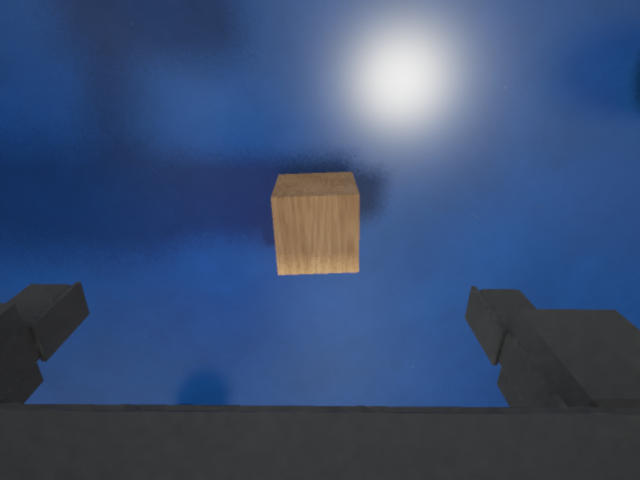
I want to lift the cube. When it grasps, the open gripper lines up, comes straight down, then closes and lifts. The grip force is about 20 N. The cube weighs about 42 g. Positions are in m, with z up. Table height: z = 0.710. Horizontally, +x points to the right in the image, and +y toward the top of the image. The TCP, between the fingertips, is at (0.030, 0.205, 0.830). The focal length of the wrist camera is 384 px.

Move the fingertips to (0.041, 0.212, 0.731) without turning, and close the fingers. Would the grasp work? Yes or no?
Yes
